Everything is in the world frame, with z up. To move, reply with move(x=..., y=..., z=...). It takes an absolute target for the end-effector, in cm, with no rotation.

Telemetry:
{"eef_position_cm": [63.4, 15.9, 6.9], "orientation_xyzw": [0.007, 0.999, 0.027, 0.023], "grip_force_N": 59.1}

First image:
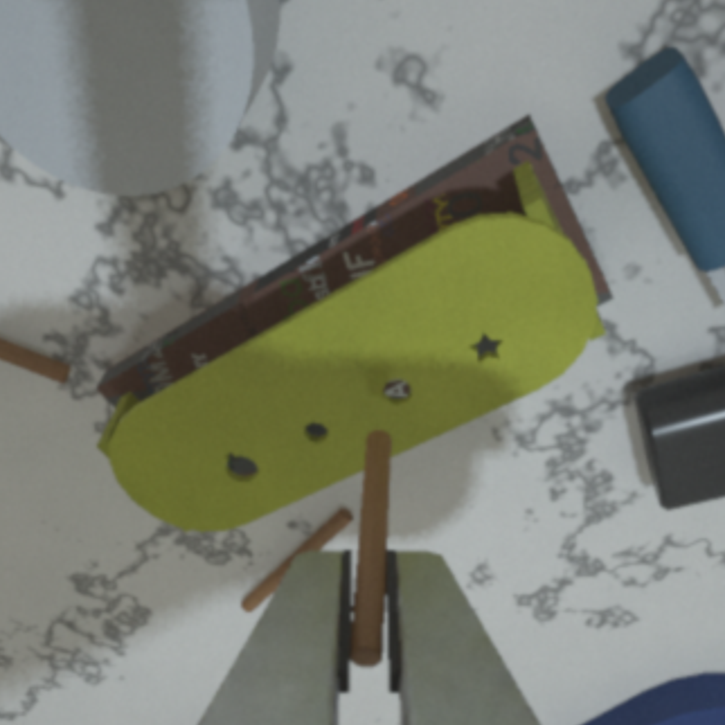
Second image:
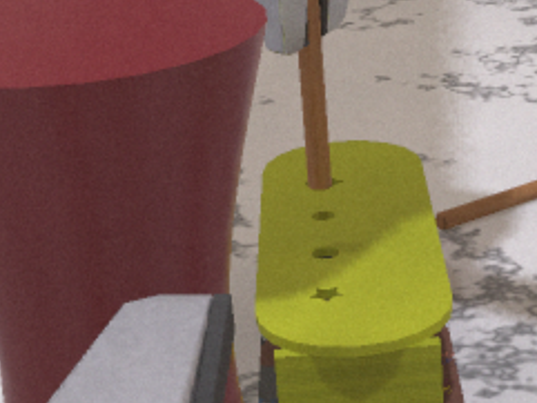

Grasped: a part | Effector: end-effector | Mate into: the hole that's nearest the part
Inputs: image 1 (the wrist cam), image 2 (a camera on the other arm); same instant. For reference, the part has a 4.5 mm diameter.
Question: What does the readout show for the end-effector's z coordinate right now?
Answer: 6.9 cm
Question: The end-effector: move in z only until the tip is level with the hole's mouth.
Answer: move(x=63.4, y=15.9, z=5.7)
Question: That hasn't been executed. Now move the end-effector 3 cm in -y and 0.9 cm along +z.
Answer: move(x=63.4, y=12.9, z=7.8)
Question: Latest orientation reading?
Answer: [0.007, 0.999, 0.027, 0.023]
